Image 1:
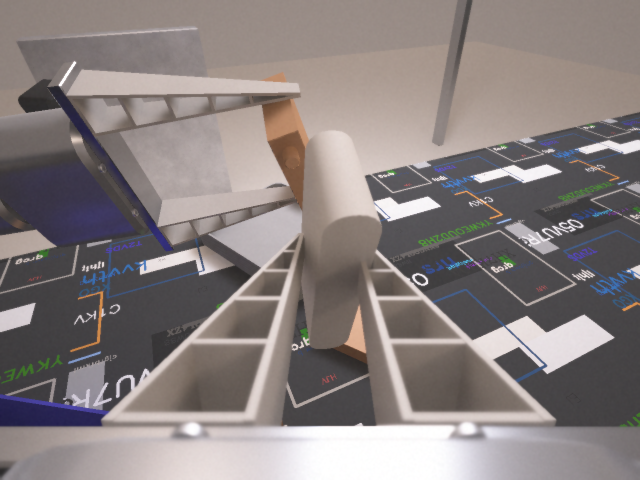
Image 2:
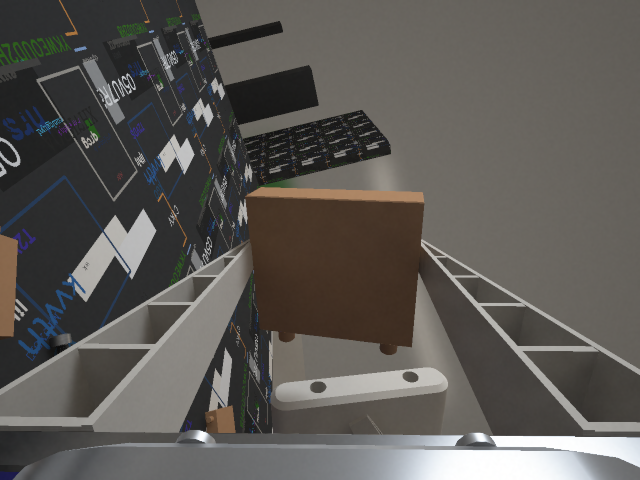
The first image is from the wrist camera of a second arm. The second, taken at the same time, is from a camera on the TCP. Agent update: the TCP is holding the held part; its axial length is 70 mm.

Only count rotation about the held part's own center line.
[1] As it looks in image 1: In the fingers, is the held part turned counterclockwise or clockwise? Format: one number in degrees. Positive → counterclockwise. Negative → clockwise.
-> 11

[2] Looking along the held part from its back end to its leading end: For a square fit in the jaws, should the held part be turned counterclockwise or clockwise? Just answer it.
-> Counterclockwise

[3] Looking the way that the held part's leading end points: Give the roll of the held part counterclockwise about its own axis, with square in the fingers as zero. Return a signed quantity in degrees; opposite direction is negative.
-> -11
